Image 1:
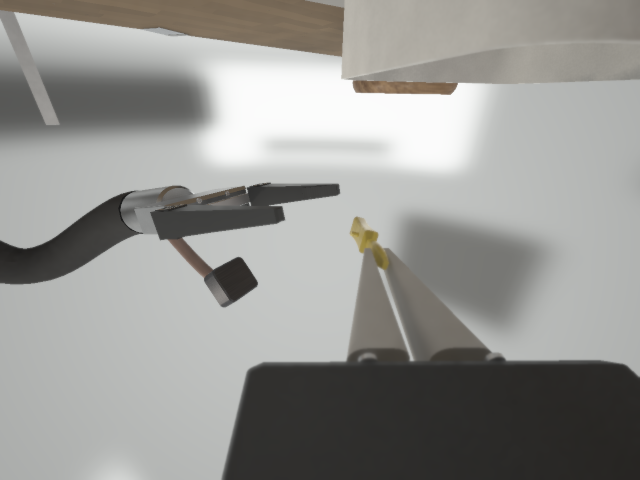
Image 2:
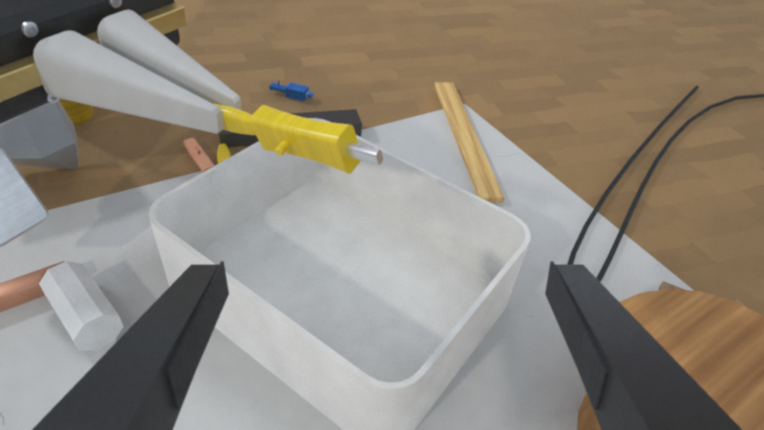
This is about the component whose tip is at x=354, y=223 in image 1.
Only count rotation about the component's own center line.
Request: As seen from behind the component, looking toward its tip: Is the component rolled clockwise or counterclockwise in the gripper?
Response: Clockwise

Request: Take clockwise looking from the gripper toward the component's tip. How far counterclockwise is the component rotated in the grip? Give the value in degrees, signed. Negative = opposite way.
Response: -14

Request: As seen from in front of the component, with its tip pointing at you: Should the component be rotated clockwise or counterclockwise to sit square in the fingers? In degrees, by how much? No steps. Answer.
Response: Clockwise, 14°
